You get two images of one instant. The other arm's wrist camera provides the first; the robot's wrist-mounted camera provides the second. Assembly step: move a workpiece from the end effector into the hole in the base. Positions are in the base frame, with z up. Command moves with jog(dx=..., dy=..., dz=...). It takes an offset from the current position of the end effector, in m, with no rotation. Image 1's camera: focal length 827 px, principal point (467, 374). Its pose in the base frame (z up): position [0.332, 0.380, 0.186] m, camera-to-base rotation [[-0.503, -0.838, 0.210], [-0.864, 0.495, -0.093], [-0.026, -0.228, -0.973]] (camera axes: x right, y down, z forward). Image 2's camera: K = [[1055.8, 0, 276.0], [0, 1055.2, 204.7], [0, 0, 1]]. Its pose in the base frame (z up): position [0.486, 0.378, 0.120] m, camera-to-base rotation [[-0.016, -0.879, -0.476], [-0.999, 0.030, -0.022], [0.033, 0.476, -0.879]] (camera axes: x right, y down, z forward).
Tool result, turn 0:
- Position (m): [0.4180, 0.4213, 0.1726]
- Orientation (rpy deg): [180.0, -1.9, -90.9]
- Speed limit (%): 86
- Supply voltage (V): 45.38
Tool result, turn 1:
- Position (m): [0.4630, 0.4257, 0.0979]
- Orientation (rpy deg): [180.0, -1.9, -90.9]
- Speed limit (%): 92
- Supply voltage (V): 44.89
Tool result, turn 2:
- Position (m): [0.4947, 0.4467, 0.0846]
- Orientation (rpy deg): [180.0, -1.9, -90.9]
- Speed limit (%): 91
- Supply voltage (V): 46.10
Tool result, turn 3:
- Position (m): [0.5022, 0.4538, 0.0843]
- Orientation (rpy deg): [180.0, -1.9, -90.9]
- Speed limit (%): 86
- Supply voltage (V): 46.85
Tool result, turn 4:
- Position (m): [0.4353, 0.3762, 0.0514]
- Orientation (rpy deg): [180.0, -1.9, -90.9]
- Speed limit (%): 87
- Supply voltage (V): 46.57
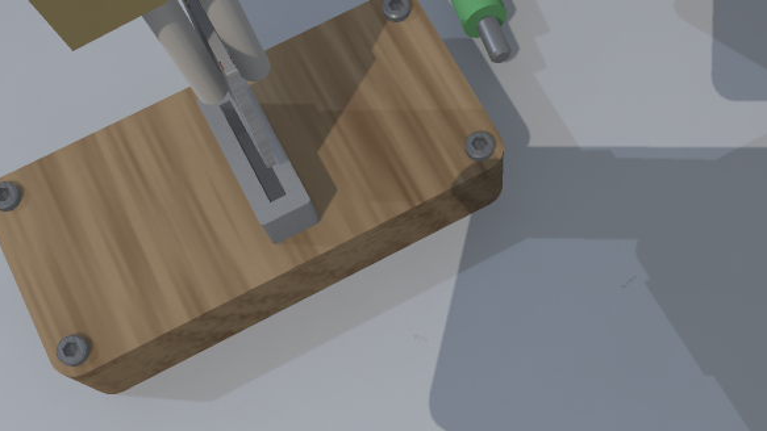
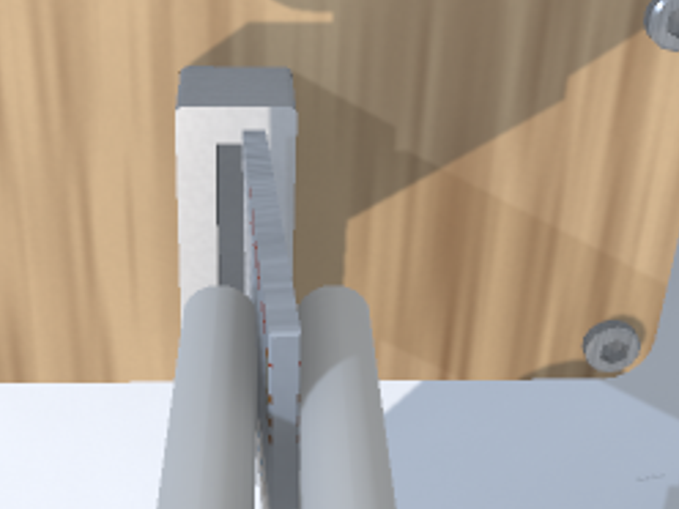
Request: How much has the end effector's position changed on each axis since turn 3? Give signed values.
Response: [-0.0669, -0.0776, -0.0329]
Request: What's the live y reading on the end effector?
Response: 0.3762 m
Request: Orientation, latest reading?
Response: [180.0, -1.9, -90.9]
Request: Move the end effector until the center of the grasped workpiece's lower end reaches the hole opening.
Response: jog(dx=-0.0040, dy=0.0020, dz=-0.0037)
